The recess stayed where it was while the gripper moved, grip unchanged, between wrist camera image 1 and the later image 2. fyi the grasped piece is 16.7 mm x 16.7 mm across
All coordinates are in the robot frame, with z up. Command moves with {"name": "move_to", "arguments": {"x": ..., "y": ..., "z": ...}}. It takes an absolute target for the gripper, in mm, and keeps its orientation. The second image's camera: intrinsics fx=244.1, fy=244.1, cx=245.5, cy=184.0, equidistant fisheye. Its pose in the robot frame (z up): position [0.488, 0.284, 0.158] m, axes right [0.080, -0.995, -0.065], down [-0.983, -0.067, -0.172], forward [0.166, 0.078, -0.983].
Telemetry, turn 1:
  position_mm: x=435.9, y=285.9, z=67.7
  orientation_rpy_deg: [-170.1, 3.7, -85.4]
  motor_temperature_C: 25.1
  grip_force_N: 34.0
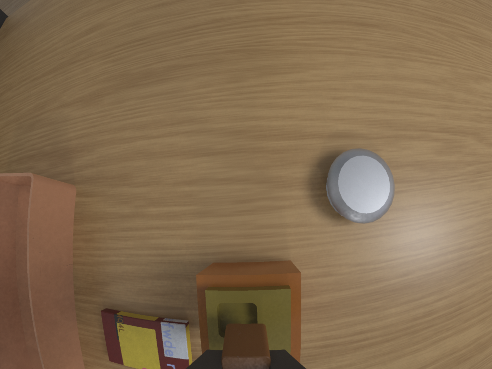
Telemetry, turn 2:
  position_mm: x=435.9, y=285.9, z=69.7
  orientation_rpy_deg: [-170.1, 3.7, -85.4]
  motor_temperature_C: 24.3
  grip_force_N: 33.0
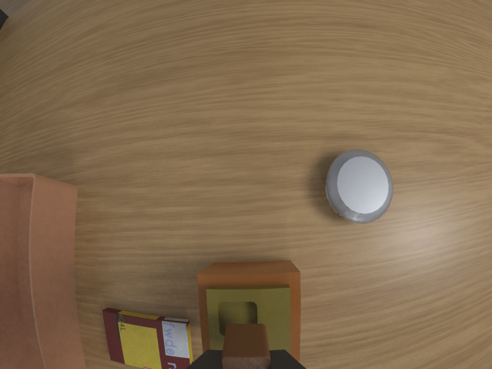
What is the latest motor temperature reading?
24.3 C
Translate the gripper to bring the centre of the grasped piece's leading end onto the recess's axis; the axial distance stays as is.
{"name": "move_to", "arguments": {"x": 441.1, "y": 290.7, "z": 69.7}}
